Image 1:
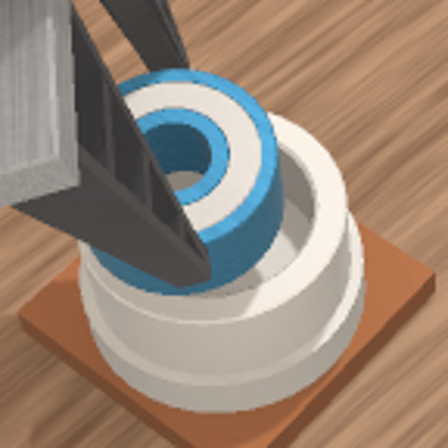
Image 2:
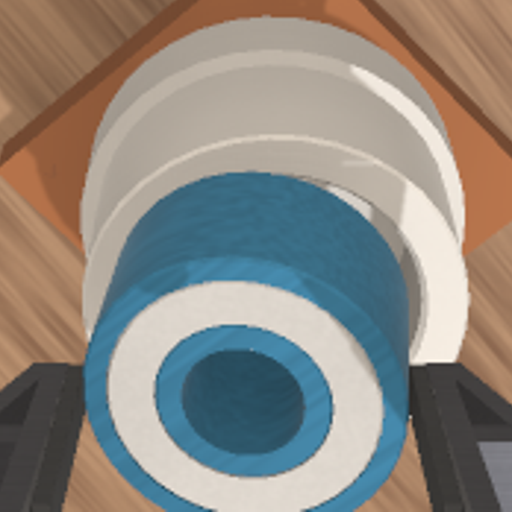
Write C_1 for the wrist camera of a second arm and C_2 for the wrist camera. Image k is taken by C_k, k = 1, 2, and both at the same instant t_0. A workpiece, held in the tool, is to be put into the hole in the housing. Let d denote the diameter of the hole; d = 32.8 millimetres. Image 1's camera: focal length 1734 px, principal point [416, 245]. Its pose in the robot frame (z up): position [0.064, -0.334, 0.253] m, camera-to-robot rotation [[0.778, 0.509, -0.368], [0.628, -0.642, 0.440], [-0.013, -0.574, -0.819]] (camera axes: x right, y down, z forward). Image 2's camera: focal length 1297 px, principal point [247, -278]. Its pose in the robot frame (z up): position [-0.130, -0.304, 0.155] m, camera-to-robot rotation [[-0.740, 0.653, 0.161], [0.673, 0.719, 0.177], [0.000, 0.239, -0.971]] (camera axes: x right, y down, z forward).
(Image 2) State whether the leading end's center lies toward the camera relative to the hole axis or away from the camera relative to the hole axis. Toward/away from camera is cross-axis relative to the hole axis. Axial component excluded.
toward
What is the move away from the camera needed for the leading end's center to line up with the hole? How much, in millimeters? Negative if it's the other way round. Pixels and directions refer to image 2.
4.2
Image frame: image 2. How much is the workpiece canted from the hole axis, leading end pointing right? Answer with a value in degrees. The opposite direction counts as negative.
7
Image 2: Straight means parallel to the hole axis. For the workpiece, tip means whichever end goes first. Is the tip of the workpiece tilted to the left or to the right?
The tip is tilted to the right.
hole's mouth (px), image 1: [211, 208]
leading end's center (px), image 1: [182, 204]
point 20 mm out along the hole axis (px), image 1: [196, 130]
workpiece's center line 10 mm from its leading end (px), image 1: [174, 172]
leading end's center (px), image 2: [259, 303]
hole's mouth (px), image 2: [275, 308]
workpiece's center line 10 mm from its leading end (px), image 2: [248, 369]
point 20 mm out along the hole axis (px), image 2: [279, 448]
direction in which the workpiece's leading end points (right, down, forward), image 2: [0.12, -0.23, 0.97]
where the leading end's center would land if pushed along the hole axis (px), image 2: [259, 276]
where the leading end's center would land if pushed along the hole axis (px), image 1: [186, 221]
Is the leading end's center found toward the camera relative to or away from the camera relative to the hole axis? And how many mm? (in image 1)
1.5 mm toward
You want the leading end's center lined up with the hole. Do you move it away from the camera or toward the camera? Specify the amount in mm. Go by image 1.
1.5 mm away
